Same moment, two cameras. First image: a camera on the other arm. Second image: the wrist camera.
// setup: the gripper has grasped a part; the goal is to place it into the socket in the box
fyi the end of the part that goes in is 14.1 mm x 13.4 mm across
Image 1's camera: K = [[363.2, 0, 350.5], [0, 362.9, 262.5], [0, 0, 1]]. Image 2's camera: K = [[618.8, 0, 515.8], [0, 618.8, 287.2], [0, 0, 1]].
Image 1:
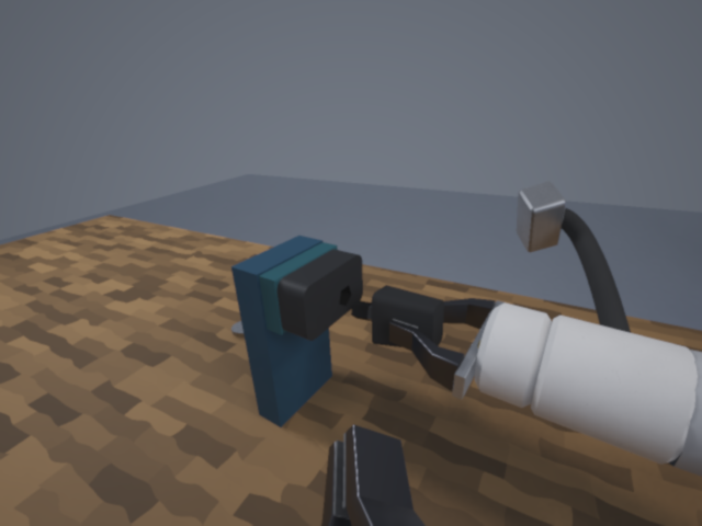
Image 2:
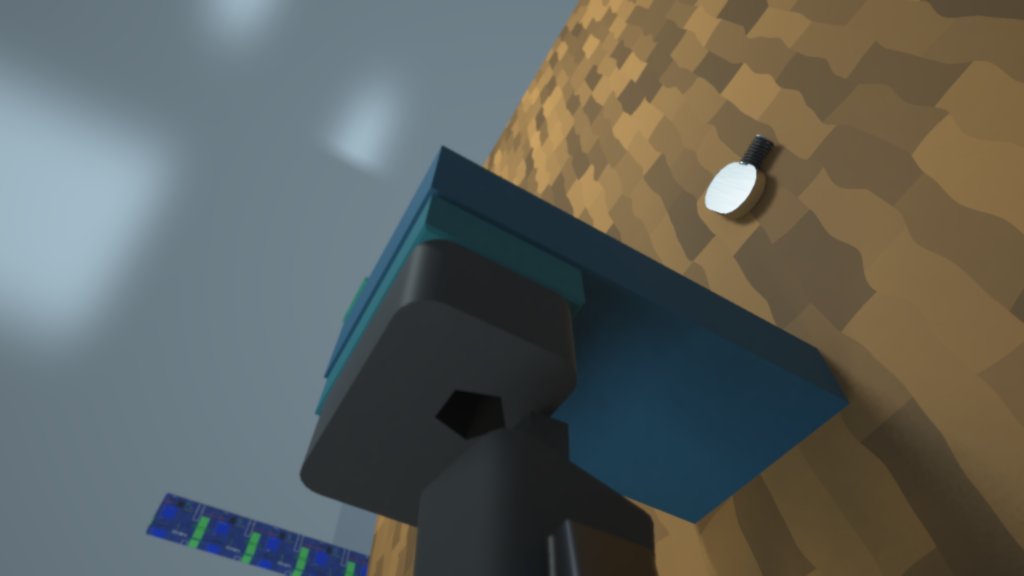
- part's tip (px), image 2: (539,435)
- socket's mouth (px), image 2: (472,414)
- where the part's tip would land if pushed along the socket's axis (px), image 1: (350,307)
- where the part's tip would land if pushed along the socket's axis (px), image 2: (538,419)
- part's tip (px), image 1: (355,309)
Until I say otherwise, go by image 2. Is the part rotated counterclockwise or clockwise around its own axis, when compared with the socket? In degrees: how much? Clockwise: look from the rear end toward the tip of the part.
9 degrees clockwise
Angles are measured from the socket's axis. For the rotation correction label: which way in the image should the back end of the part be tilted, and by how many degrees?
Right, 3°
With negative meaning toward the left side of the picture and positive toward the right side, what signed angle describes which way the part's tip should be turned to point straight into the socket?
-3°
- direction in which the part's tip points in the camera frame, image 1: [-0.86, -0.10, 0.50]
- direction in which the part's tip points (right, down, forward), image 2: [0.05, -0.49, 0.87]
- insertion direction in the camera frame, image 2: [0.01, -0.58, 0.82]
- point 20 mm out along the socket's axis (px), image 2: (466,490)
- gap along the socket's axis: 4.4 mm
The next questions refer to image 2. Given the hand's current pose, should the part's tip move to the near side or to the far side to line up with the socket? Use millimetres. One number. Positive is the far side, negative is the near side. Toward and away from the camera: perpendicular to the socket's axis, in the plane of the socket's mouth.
-1.1
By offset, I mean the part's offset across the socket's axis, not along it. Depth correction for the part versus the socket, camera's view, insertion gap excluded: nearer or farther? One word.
nearer
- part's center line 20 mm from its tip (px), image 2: (537,508)
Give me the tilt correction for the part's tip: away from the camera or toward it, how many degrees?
Toward the camera, 6°
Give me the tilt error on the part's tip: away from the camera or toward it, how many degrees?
Away from the camera, 6°
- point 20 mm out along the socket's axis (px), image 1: (368,303)
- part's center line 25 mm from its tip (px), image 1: (384,315)
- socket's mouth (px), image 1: (345,296)
